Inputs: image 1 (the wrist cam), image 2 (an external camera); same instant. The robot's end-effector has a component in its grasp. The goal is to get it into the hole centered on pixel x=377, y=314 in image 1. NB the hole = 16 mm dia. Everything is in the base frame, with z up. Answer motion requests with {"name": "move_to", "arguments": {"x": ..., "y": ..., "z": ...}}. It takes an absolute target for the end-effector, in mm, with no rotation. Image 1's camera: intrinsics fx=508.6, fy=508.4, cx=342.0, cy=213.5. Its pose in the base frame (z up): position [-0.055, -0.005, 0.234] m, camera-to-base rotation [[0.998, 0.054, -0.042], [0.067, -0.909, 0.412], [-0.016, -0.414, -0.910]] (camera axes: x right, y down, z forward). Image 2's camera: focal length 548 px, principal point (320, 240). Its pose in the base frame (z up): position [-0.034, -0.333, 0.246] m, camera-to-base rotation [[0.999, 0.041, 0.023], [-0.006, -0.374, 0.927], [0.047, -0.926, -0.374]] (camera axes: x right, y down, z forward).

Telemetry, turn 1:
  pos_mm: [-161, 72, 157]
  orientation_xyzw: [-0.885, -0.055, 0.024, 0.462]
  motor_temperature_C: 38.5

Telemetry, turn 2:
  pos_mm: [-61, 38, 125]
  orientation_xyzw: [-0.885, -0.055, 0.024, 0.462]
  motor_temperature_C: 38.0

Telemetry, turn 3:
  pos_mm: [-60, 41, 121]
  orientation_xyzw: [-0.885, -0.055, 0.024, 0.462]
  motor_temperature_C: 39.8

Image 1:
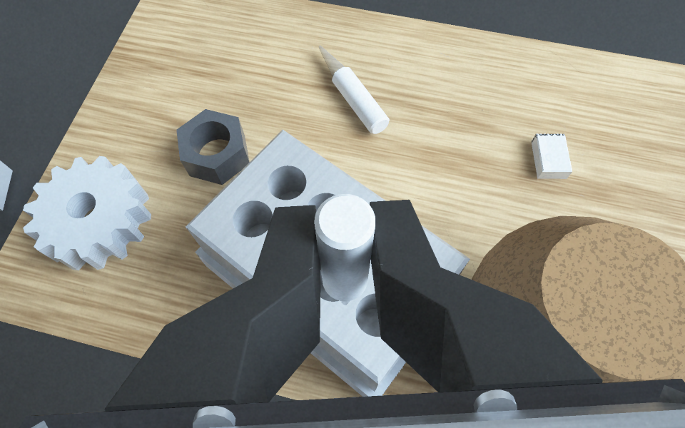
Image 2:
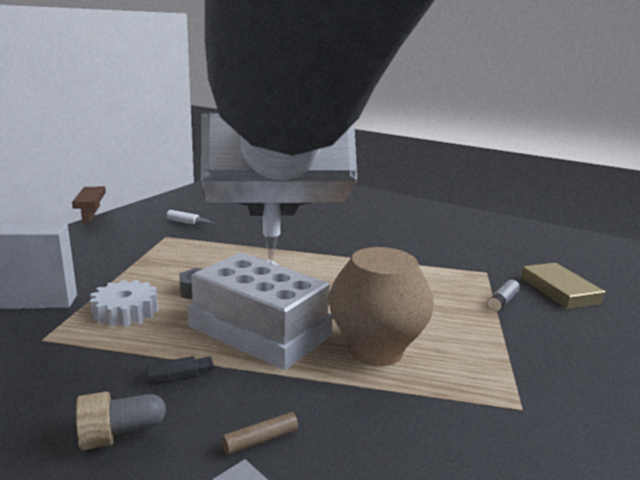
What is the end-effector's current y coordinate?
41 mm

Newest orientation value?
[-0.885, -0.055, 0.024, 0.462]

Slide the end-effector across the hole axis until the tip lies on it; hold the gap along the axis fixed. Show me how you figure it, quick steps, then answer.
Now at [-60, 41, 121]
Move by [11, 3, 0]
x: -60 + 11 = -49
y: 41 + 3 = 44
z: 121 + 0 = 121
Final answer: {"name": "move_to", "arguments": {"x": -49, "y": 44, "z": 121}}
